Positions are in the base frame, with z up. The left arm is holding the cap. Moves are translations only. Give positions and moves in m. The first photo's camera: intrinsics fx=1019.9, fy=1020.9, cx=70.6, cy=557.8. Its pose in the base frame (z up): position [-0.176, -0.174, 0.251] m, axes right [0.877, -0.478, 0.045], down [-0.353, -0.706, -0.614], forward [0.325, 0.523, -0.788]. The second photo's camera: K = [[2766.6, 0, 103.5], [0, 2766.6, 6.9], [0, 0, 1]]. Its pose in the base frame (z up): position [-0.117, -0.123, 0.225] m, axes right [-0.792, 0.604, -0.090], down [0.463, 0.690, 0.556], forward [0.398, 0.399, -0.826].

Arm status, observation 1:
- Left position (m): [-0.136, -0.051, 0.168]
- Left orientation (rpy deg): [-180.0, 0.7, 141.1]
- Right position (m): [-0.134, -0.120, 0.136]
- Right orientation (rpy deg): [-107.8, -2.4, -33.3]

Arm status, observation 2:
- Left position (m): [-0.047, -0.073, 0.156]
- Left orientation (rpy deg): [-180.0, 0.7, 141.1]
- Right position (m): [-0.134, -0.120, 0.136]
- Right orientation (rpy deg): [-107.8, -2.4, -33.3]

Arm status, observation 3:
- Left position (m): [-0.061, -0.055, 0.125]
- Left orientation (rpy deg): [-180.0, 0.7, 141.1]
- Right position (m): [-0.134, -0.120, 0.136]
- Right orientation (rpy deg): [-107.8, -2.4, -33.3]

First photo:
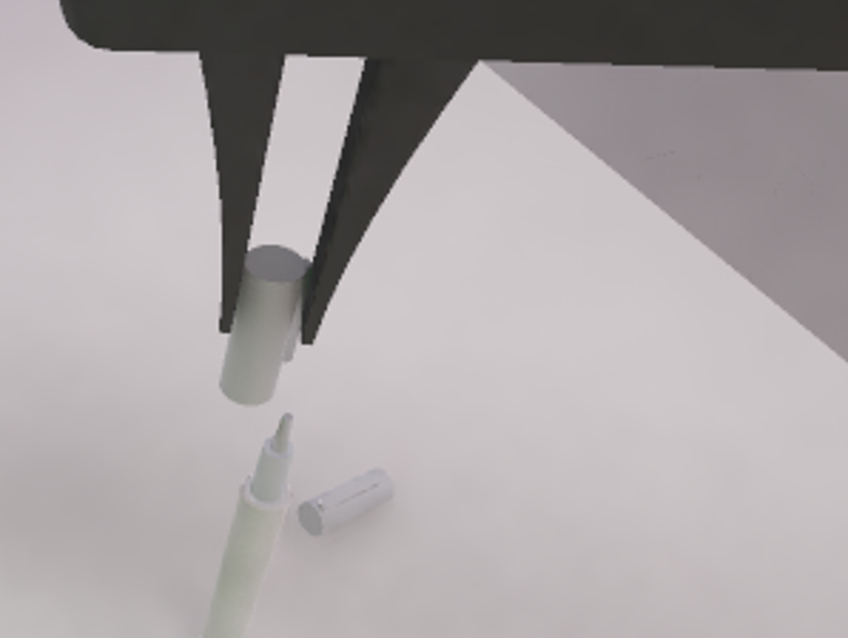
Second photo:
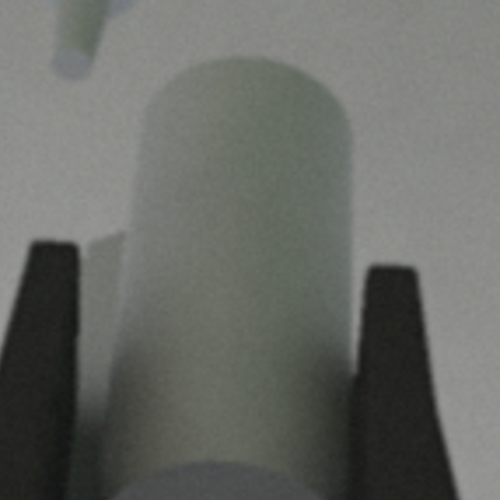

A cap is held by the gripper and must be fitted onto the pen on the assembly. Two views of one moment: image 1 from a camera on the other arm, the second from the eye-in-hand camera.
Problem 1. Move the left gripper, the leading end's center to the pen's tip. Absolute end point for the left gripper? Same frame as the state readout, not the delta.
[-0.053, -0.061, 0.118]

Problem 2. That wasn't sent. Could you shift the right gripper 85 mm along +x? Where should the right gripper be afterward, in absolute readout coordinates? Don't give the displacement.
[-0.049, -0.120, 0.136]
